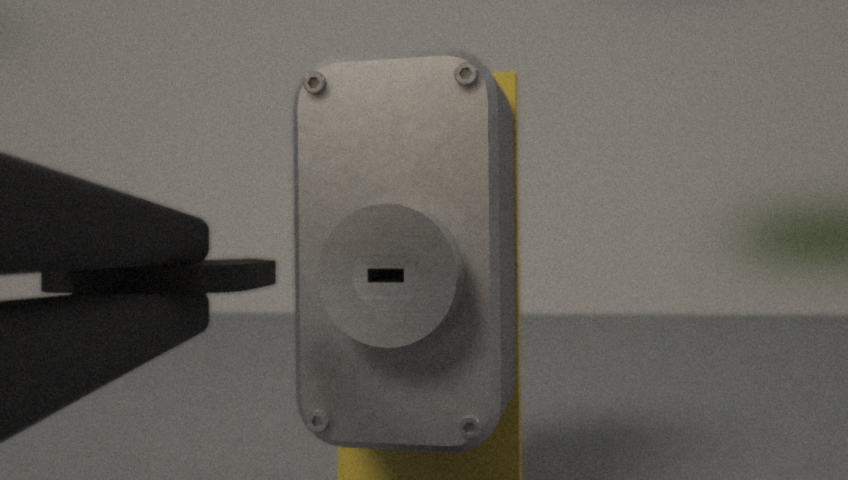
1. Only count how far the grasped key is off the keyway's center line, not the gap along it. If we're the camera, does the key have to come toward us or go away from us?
toward us
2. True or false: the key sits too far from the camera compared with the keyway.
True
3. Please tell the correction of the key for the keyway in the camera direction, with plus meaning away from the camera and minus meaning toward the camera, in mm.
-22.8 mm
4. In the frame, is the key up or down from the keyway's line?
It's up from the line in the frame.
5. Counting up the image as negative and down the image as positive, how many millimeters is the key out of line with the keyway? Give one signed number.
-4.6 mm
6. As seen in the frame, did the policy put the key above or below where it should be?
Above
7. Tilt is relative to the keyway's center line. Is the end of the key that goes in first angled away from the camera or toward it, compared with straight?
away
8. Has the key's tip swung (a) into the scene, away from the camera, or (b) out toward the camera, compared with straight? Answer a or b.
a
